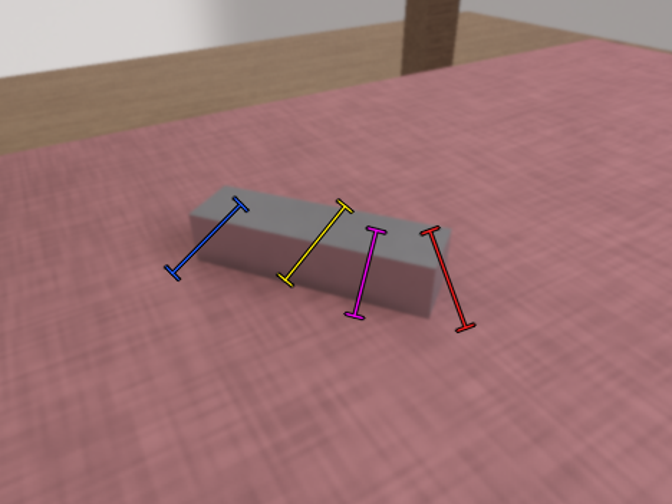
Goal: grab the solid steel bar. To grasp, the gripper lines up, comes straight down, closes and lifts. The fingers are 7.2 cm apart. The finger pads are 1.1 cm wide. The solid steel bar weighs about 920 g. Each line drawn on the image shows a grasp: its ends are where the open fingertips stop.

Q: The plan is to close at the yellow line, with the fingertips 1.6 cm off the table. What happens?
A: It's held firmly, and lifts cleanly.
